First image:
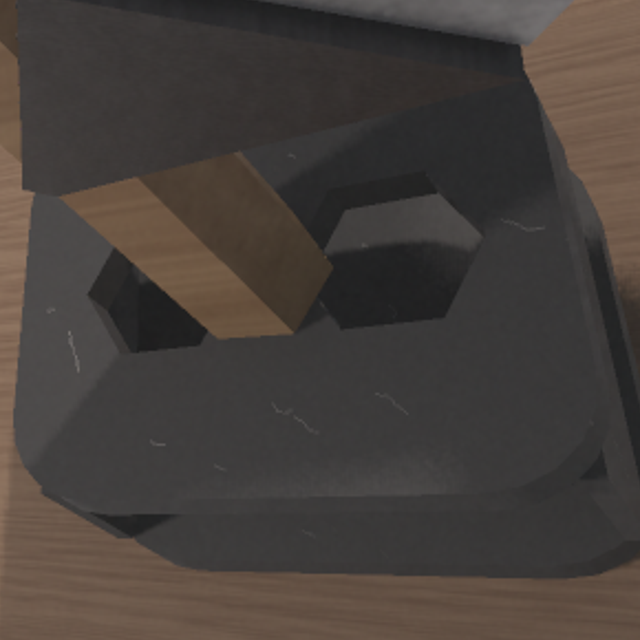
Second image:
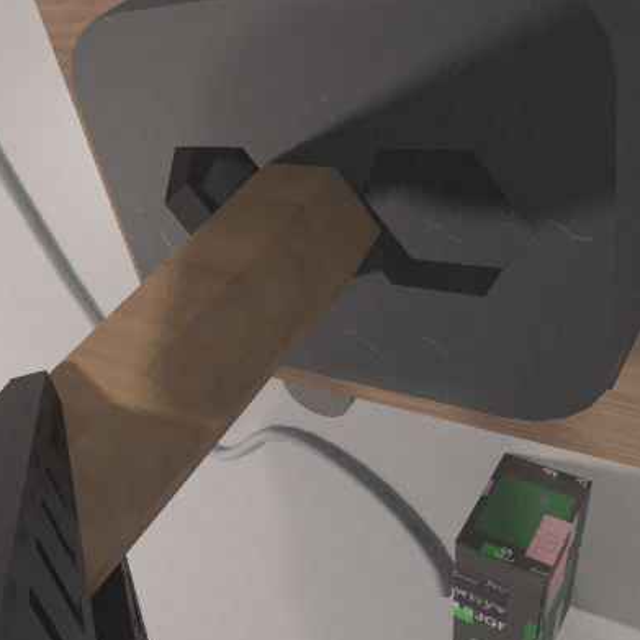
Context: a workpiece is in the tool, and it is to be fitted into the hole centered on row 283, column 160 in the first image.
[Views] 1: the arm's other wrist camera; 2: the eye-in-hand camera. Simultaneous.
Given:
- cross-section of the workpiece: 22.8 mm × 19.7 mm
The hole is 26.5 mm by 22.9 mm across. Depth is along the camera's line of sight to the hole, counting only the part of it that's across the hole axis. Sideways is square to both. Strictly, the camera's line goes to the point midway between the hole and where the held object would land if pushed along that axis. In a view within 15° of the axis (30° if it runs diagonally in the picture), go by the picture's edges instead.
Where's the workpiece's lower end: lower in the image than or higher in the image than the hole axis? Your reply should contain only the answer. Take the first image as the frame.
higher
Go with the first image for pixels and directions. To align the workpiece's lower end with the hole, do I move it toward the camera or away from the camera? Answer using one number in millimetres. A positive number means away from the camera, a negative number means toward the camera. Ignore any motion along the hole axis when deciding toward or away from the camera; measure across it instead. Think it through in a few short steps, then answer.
The first image: tip at x=256, y=275, hole at x=160, y=283
The second image: tip at x=309, y=221, hole at x=225, y=208
Let g be the gap along the axis, d the offset away from the first image's camera, and s the offset downward in the first image
s ≈ -11.2 mm
In the first image it looks -9.2 mm out along the axis: 0.59 g + 0.8 d + 0.04 s = -9.2
In the second image it looks 10.6 mm across the axis (down is positive): -1.0 d + 0.03 s = 10.6
Solving: g = 0.0 mm, d = -10.9 mm
=> +10.9
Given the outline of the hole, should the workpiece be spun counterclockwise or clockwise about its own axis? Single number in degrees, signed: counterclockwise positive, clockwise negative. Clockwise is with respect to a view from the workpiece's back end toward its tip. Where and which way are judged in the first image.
+3
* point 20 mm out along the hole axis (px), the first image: x=98, y=228
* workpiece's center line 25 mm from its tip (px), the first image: x=181, y=199
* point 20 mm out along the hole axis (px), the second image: x=154, y=276
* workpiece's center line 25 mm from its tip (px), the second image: x=220, y=318
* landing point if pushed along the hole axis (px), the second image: x=310, y=221
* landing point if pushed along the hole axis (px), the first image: x=256, y=275
